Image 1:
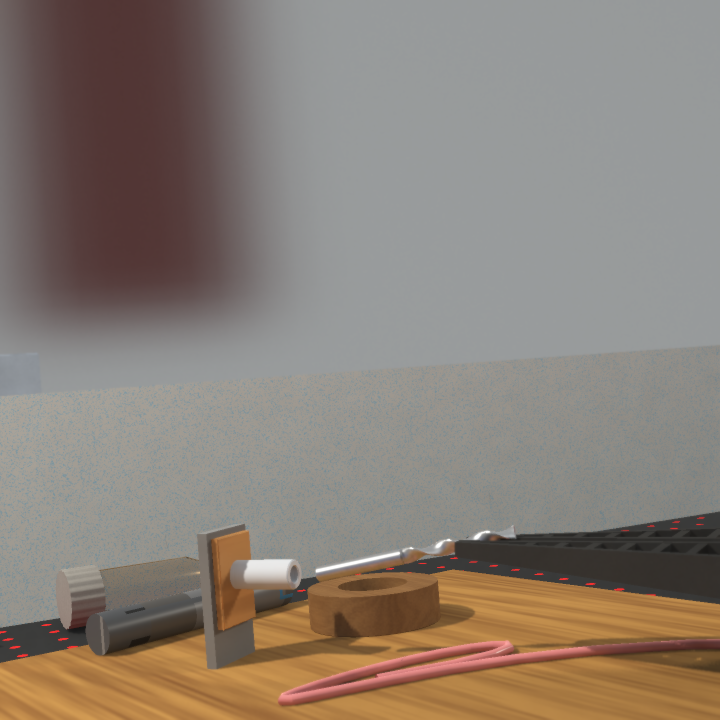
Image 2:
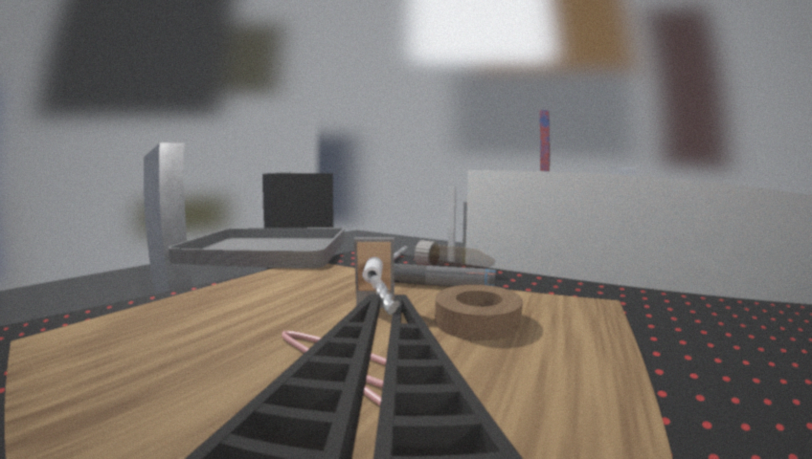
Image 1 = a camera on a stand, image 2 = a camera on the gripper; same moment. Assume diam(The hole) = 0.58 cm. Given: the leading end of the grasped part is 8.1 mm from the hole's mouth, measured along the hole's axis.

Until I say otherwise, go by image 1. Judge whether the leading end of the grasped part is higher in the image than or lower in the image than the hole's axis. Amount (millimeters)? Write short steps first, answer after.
Leading end at [317, 574], hole at [294, 574]
Gap along the axis ≈ 8.1 mm
Pushed straight in, it lands at [298, 574]
Its miss has a component of 0.3 px toward the bottom of the picture
Scale that way ≈ 2.85 px/mm
Offset = 0.3 / 2.85 = 0.1 mm
Answer: Lower, 0.1 mm

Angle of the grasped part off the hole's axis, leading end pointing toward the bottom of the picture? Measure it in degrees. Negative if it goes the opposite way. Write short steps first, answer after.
Leading end at [317, 574]
50 mm back along its center line: [451, 545]
If it were straight, that would be at [448, 574]
The difference has a component of 28.4 px toward the top of the picture
At about 3.0 px/mm, that's 28.4 / 3.0 = 9.5 mm
Its rear end leans asin(9.5 / 50) = 11° that way, so its leading end points toward the bottom of the picture
Answer: +11

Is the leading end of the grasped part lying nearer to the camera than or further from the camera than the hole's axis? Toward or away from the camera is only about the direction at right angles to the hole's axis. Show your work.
Image 1: leading end at [317, 574], hole at [294, 574]
Image 2: leading end at [375, 280], hole at [371, 275]
Let g be the gap along the axis, d the offset away from image 1's camera, and s the offset downward in image 1
s ≈ 0.1 mm
In image 1 it looks 8.2 mm out along the axis: 0.87 g + 0.5 d = 8.2
In image 2 it looks 2.4 mm across the axis (right is positive): 1.0 d + 0.09 s = 2.4
Solving: g = 8.1 mm, d = 2.4 mm
Answer: Further

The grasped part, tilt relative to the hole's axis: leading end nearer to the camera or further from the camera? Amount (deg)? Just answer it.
Nearer, 7 deg

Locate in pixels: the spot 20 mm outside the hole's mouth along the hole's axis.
[344, 574]

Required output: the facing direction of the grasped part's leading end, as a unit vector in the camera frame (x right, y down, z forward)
[-0.92, 0.25, 0.29]

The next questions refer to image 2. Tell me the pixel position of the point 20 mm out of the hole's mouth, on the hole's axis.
[369, 285]

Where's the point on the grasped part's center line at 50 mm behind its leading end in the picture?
[385, 295]

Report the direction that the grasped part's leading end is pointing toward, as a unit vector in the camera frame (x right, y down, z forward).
[-0.20, 0.03, 0.98]

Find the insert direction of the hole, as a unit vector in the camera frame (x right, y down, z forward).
[-0.06, -0.14, 0.99]

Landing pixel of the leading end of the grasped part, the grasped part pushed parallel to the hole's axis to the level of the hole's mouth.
[375, 276]

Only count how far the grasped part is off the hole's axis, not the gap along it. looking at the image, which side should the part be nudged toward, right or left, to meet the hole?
left

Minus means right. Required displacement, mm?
2.4 mm
